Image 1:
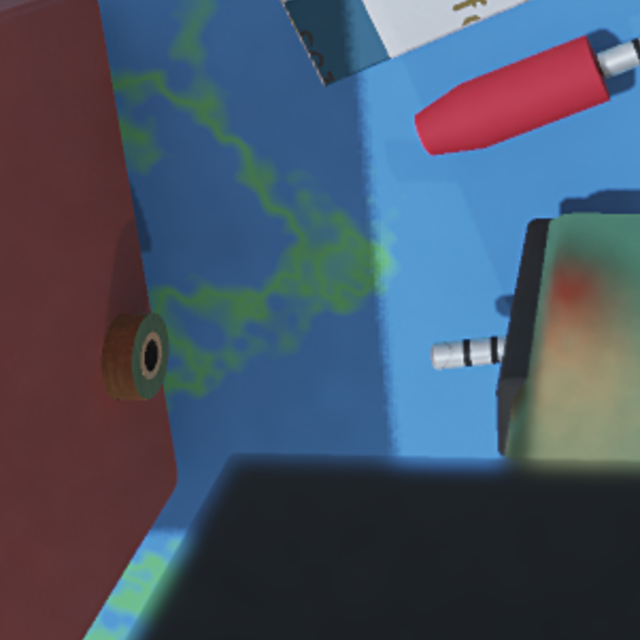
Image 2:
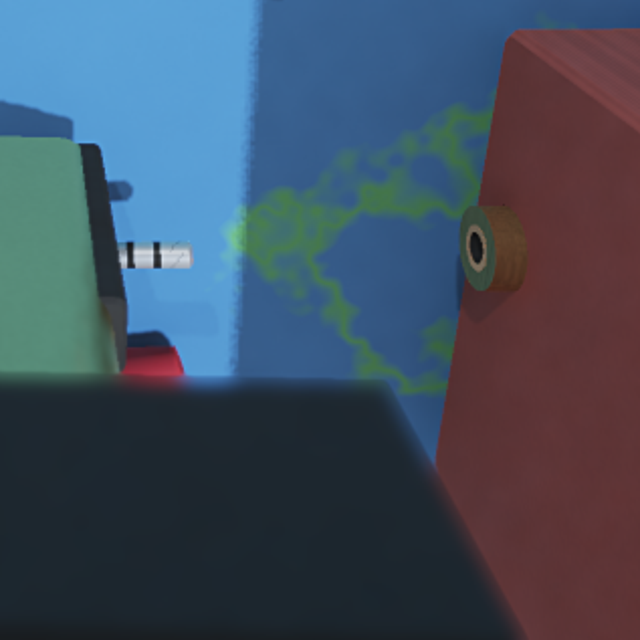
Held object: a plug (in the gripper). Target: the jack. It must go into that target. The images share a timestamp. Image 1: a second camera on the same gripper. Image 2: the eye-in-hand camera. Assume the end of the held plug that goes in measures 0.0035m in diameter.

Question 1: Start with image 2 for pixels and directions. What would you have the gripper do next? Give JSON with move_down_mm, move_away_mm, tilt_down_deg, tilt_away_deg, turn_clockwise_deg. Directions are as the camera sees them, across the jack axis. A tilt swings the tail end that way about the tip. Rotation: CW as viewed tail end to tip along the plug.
{"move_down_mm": -1.2, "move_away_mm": 1.7, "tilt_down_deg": -1, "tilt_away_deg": -5, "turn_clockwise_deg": 0}
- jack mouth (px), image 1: (151, 355)
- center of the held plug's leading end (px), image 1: (431, 356)
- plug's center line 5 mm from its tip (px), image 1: (470, 352)
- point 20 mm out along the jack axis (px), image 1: (301, 352)
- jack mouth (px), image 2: (476, 247)
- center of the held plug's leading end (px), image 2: (192, 254)
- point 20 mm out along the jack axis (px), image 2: (322, 246)
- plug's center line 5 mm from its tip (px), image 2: (154, 254)
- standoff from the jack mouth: 38 mm
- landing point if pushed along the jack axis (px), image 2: (482, 257)
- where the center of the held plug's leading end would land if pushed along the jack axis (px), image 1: (144, 363)
